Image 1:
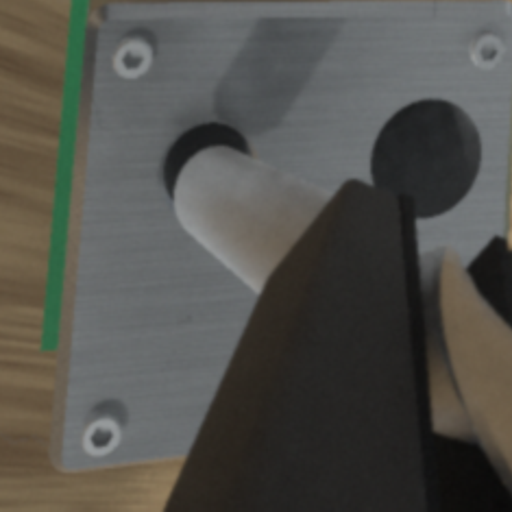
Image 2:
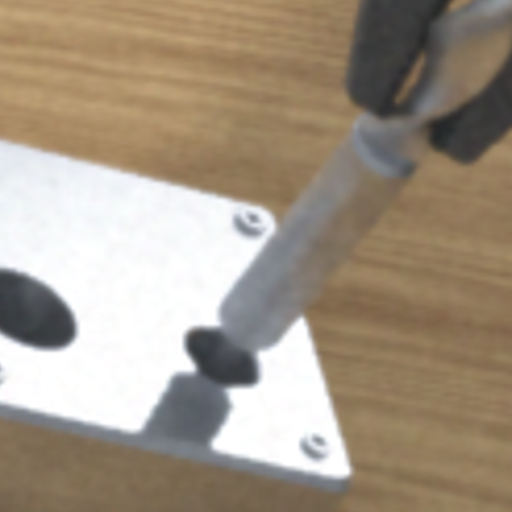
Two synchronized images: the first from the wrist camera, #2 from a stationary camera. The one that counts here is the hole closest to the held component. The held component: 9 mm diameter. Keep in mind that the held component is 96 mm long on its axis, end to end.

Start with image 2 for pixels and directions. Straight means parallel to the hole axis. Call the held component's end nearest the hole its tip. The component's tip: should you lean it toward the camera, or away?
toward
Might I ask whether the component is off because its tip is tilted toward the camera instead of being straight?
No
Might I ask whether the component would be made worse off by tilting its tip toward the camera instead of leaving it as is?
No
